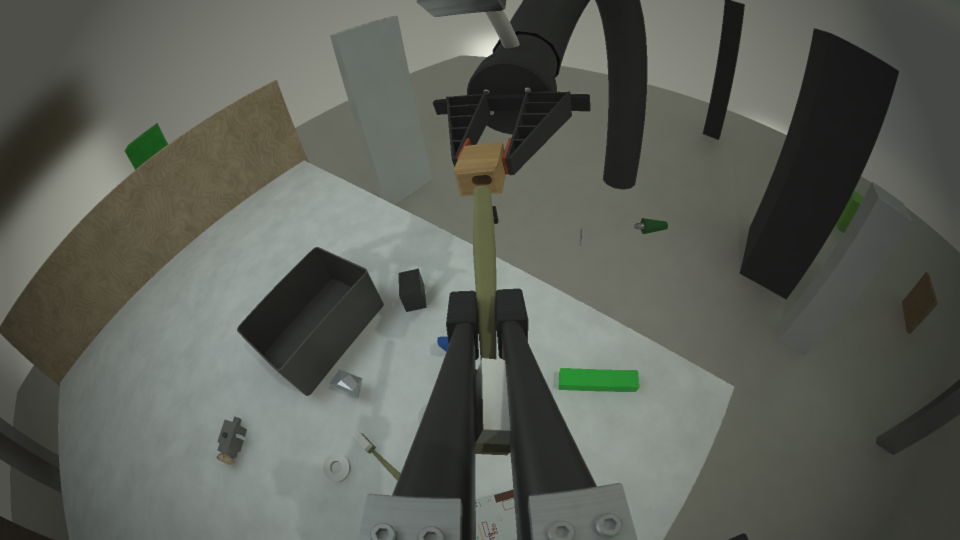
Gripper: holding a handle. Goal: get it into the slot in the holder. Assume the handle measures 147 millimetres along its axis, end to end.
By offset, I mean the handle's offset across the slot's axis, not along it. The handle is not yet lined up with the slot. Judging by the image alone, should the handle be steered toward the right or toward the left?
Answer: Toward the left
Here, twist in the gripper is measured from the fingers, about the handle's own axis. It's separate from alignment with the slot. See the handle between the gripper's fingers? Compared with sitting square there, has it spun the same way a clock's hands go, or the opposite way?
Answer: It has spun the same way as a clock's hands, by 14°.
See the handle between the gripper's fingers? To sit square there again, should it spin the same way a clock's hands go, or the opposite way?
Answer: It should spin the opposite way to a clock's hands, by 14°.
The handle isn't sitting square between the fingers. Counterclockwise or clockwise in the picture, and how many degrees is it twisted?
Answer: Clockwise, 14°
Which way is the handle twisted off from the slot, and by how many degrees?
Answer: Clockwise, 22°
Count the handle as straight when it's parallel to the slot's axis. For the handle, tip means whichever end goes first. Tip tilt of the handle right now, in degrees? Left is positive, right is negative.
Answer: +8°
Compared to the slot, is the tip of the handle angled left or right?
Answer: Left.
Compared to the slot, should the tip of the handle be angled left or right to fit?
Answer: Right.
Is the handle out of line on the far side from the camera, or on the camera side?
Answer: On the far side from the camera, 1.6 mm.
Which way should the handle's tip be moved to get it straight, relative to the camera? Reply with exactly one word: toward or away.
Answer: toward
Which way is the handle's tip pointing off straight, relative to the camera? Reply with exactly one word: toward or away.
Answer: away
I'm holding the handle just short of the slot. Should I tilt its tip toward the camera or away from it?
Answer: Toward the camera.
